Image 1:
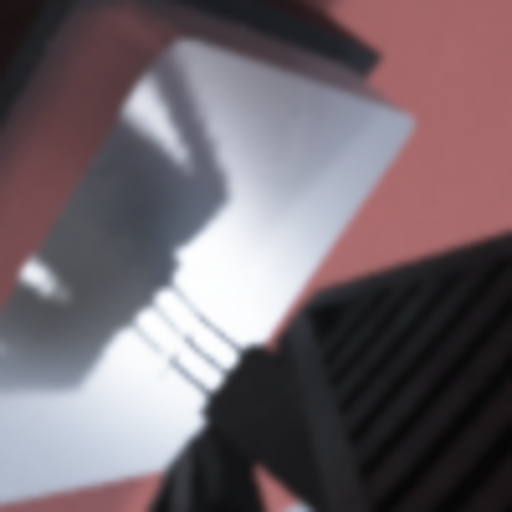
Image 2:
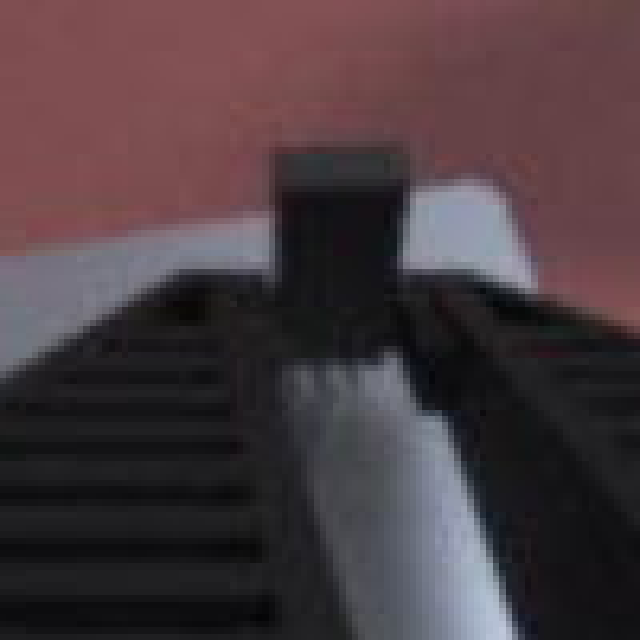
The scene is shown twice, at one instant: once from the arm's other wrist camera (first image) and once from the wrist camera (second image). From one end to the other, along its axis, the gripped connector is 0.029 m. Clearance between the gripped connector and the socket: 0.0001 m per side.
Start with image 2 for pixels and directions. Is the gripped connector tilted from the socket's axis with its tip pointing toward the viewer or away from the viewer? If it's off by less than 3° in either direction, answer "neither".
neither
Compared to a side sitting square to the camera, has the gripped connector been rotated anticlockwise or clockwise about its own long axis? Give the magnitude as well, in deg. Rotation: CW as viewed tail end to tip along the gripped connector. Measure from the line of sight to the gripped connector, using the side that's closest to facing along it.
anticlockwise, 7.9°
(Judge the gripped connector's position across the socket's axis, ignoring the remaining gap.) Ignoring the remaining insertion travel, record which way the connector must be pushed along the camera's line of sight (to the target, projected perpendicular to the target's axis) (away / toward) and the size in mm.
Away, 2 mm
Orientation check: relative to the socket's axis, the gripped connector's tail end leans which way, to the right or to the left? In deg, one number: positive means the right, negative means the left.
-3.8
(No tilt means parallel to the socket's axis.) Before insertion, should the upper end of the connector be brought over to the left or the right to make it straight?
right
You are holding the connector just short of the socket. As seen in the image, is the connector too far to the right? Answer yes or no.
No
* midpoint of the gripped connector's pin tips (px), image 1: (184, 338)
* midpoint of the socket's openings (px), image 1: (177, 354)
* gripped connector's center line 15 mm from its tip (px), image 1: (298, 435)
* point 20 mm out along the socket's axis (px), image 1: (318, 496)
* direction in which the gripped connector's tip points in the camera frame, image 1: [-0.67, -0.60, 0.44]
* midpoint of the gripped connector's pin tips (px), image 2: (325, 385)
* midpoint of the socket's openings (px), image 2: (348, 368)
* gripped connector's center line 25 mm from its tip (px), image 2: (339, 203)
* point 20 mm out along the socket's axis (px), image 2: (383, 224)
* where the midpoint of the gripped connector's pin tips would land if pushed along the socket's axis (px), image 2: (325, 387)
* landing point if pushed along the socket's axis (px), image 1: (182, 336)
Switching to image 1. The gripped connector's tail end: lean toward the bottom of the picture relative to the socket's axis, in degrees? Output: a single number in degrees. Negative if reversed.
-3.9
